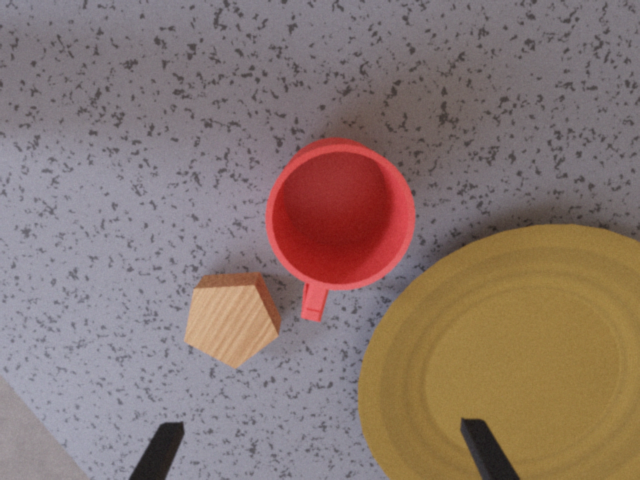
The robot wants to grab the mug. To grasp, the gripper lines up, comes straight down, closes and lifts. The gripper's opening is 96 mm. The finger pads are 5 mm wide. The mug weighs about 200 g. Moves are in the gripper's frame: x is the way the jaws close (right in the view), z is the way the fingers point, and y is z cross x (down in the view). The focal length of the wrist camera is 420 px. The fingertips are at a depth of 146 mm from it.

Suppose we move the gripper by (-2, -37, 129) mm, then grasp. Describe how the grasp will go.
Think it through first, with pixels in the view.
Open fingertips: (238, 230) and (393, 228)
Their height above the table: 48 mm
Way in: a finger hits the mug at (405, 238).
Answer: A finger hits the mug on the way in.
